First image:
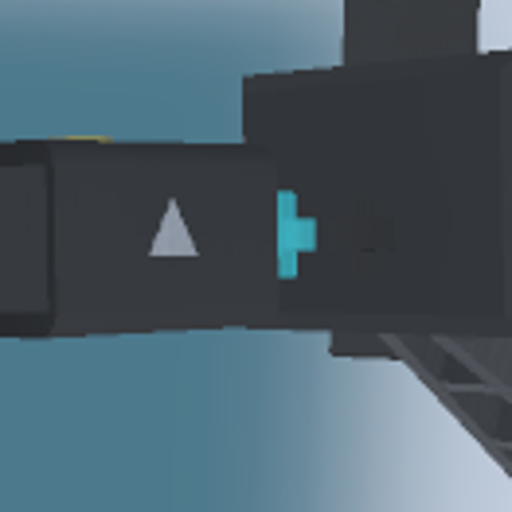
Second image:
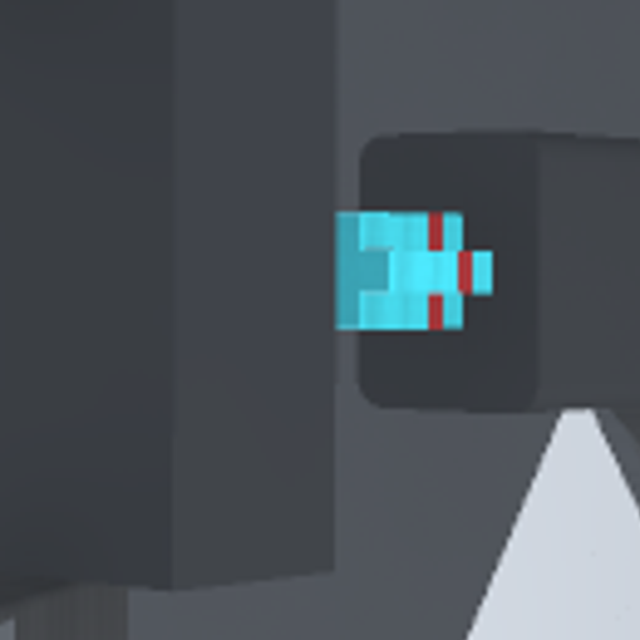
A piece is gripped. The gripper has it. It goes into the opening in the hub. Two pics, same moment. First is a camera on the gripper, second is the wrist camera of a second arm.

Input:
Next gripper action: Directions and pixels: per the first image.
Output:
It's lined up and straight, so push it straight in.
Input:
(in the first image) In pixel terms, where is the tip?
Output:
(284, 234)
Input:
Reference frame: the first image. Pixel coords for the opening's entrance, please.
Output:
(362, 233)
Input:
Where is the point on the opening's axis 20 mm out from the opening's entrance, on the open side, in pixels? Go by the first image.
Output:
(208, 236)
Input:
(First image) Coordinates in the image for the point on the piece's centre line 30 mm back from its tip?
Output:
(26, 239)
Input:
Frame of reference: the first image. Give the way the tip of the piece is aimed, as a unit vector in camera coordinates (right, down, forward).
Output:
[0.77, -0.01, 0.63]
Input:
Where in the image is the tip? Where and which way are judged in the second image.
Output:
(344, 270)
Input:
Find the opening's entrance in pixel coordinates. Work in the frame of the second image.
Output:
(238, 270)
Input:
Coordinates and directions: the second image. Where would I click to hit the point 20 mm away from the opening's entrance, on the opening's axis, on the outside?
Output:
(434, 271)
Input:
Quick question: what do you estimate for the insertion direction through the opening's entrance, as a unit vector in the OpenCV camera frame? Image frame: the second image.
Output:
[-0.68, 0.00, -0.73]
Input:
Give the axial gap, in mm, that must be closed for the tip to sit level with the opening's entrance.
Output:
10 mm
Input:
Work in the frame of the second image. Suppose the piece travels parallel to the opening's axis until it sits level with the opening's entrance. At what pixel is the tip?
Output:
(238, 270)
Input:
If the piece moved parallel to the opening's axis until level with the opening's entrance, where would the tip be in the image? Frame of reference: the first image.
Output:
(362, 233)
